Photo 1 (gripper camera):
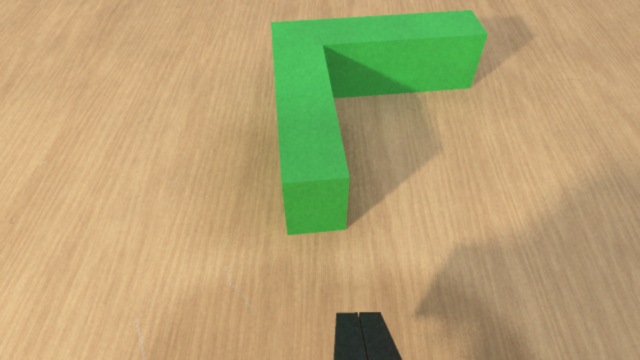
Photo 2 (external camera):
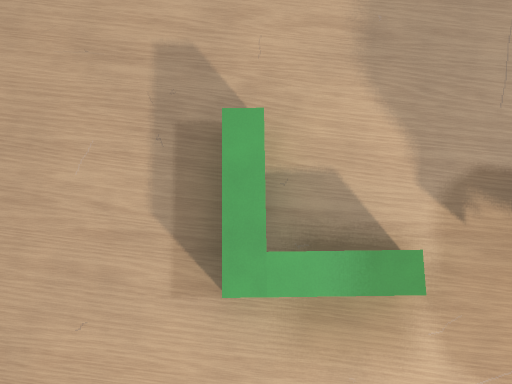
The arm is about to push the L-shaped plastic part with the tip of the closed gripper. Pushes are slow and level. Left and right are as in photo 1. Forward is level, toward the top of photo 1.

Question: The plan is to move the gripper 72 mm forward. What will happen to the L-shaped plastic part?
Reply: It slides along with almost no turn.
